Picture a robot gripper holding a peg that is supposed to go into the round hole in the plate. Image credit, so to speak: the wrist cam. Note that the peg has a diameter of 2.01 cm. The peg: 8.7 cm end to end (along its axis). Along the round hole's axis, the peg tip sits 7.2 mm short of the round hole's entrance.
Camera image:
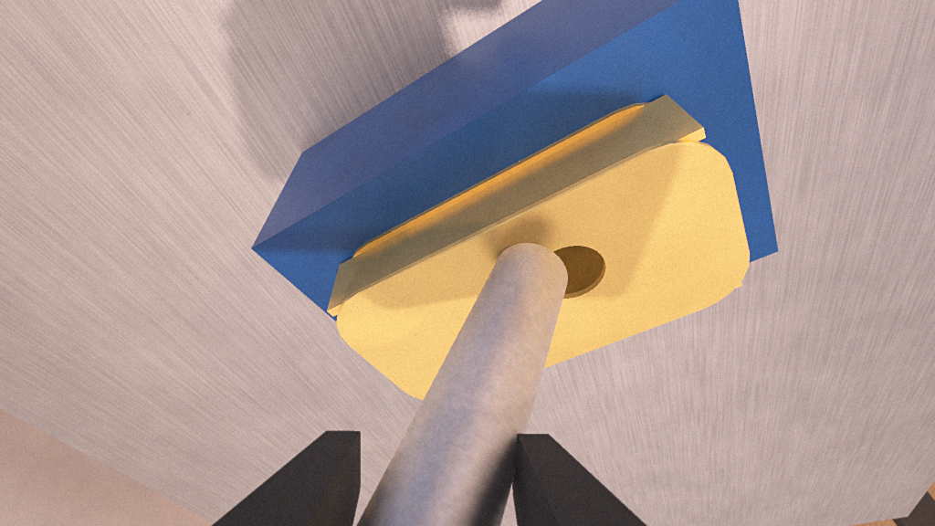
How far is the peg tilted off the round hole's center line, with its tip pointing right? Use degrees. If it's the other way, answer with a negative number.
19
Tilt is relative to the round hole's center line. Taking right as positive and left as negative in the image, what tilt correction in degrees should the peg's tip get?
-19°
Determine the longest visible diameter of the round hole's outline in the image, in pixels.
72
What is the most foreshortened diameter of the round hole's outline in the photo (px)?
51
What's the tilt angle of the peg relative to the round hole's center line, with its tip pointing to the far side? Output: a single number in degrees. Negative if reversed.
13
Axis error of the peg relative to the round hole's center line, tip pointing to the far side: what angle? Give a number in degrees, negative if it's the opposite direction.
13
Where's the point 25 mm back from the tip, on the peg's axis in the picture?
(507, 334)
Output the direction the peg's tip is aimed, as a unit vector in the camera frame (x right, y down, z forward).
[0.34, -0.52, 0.78]
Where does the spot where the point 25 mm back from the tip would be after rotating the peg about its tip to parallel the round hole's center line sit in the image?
(547, 346)
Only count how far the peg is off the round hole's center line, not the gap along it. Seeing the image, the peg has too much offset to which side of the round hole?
The left
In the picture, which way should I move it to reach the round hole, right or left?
right
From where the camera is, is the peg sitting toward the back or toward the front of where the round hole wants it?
front
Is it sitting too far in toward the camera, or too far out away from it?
Too far in toward the camera
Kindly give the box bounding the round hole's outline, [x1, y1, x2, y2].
[535, 245, 605, 298]
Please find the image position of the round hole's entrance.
(570, 273)
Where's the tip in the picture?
(530, 274)
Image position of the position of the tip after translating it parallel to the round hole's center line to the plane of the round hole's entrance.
(527, 258)
